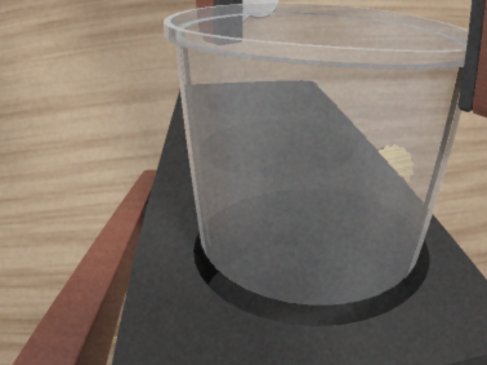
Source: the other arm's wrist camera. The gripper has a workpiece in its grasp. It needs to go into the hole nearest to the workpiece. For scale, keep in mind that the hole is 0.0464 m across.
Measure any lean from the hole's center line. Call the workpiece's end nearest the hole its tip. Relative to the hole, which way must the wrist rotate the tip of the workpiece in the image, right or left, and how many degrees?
Right, 2 degrees
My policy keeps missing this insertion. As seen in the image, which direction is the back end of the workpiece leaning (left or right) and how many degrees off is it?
Right, 2 degrees
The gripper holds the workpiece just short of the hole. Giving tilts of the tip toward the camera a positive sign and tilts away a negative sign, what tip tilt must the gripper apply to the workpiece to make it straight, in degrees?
+2°
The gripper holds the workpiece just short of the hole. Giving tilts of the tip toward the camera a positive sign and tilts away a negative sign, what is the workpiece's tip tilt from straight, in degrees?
-2°
